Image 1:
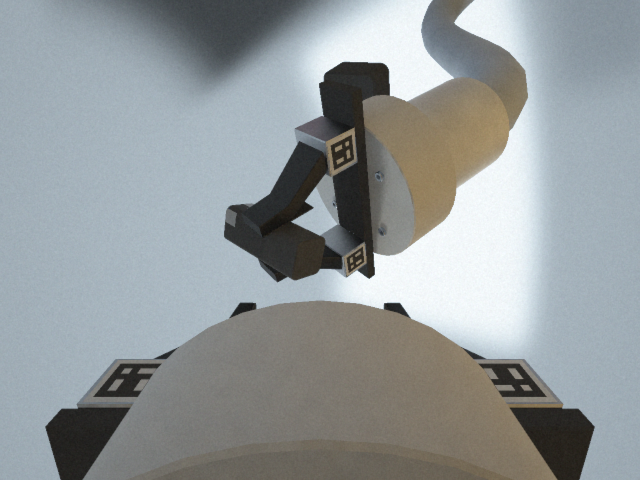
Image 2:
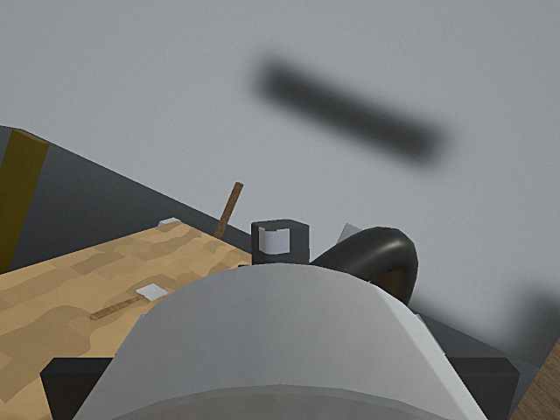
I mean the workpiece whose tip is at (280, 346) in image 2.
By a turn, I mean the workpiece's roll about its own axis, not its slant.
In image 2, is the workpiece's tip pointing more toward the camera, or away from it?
Away
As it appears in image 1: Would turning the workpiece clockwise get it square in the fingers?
No
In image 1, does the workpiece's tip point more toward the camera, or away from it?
Toward
